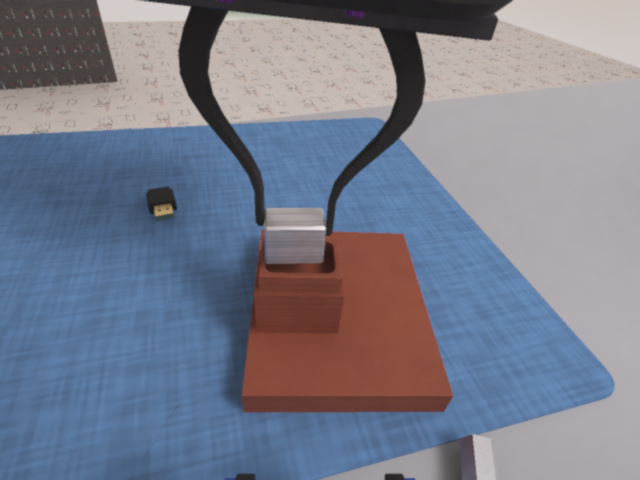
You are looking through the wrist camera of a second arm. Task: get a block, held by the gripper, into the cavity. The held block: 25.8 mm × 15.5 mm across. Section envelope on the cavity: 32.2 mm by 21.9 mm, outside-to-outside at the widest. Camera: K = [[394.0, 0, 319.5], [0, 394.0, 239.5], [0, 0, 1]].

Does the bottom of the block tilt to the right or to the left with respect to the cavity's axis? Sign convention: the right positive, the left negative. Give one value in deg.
1

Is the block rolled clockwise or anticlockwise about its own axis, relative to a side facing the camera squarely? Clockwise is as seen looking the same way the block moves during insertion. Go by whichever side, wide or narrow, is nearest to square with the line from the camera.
Anticlockwise

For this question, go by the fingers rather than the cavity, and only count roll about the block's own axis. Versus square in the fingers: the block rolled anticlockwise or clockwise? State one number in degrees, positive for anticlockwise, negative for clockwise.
14

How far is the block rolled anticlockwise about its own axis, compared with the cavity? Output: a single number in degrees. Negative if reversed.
3

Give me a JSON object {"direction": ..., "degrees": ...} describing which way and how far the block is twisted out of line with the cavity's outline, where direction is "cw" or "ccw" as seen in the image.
{"direction": "ccw", "degrees": 3}

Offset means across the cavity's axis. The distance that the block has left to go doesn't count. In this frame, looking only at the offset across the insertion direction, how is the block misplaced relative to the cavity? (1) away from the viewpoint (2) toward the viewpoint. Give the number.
2

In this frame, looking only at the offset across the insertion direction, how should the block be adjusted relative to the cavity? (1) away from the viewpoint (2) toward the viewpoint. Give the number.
1
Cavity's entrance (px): (300, 256)
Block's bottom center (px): (293, 253)
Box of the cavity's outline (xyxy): [264, 239, 336, 273]
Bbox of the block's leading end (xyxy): [267, 243, 321, 263]
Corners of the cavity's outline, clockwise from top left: (267, 239), (333, 241), (336, 273), (264, 272)
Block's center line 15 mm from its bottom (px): (294, 227)
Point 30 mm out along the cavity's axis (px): (303, 203)
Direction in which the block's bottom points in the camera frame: [-0.06, 0.77, 0.64]
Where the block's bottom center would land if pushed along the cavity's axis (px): (293, 257)
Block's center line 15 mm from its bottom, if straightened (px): (294, 227)
